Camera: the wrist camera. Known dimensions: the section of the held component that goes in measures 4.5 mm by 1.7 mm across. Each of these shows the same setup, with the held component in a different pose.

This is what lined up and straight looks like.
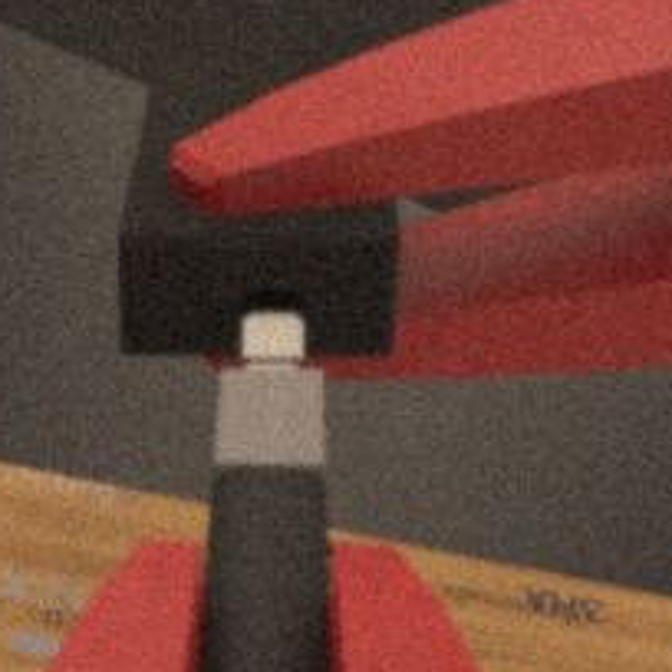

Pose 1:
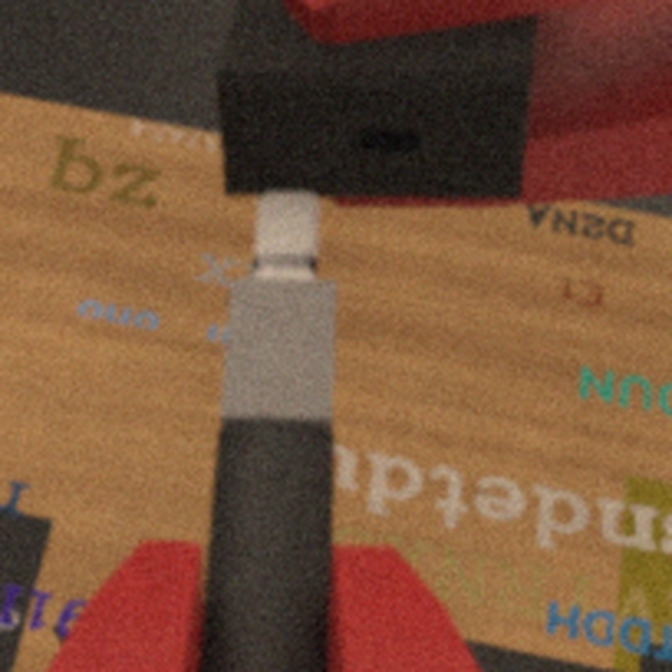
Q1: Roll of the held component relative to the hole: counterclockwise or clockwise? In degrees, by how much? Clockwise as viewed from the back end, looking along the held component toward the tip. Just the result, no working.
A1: 3 degrees clockwise

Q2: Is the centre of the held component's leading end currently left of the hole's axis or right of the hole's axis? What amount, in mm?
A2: 6 mm left

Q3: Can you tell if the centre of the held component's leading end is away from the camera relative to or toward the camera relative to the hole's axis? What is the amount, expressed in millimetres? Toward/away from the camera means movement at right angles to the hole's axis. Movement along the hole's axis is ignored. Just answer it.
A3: 5 mm away
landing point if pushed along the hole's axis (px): x=293, y=182

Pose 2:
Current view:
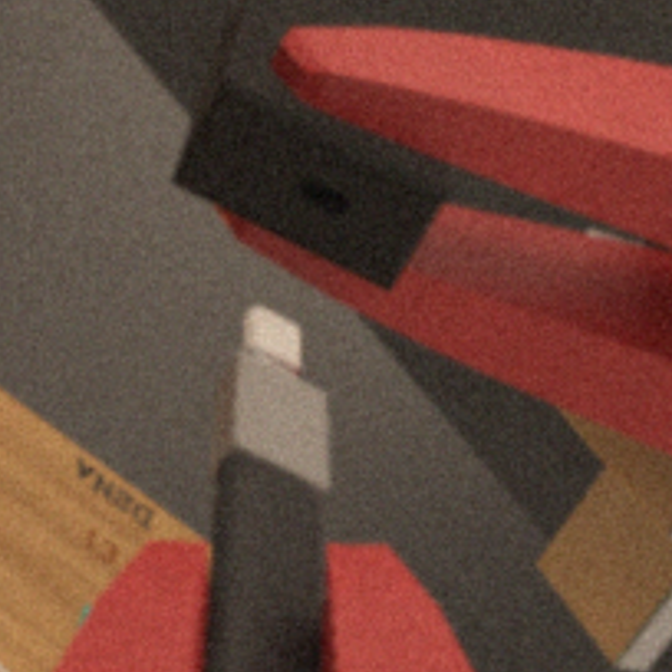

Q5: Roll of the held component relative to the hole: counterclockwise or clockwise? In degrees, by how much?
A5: 2 degrees clockwise

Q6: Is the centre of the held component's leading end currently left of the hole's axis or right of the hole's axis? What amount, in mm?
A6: 3 mm left

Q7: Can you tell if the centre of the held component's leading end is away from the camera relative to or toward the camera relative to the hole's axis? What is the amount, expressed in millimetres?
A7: 2 mm away
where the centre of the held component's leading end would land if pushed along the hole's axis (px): x=288, y=222

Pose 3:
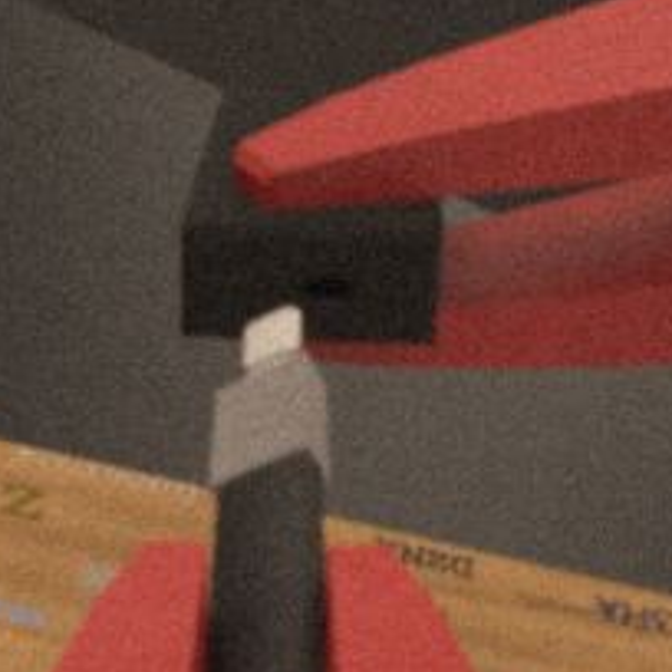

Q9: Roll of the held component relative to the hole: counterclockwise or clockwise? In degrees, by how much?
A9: 27 degrees counterclockwise

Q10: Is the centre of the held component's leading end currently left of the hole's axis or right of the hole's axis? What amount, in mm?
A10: 4 mm left

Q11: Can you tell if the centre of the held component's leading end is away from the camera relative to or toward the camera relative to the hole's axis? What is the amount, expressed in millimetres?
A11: 3 mm toward
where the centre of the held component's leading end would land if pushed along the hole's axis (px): x=286, y=248
